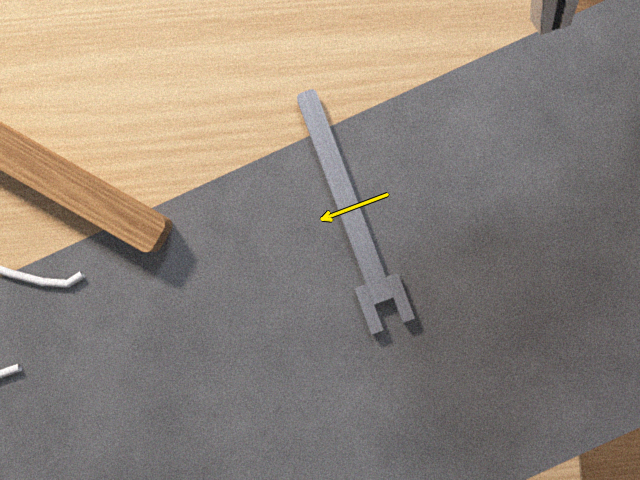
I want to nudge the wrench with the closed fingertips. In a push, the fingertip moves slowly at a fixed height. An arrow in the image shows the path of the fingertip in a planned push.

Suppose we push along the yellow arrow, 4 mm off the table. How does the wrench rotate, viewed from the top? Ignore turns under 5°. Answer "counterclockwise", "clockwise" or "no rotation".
counterclockwise
